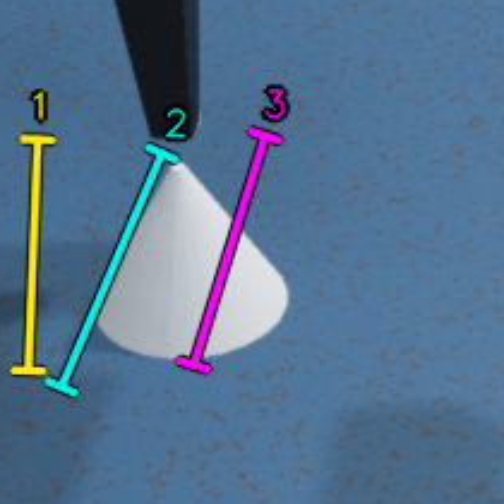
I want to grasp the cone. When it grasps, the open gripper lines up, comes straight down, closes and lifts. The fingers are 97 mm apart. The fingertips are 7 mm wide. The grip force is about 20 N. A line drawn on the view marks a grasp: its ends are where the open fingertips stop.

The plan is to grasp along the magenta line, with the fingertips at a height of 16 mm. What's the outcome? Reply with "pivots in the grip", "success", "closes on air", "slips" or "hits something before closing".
slips
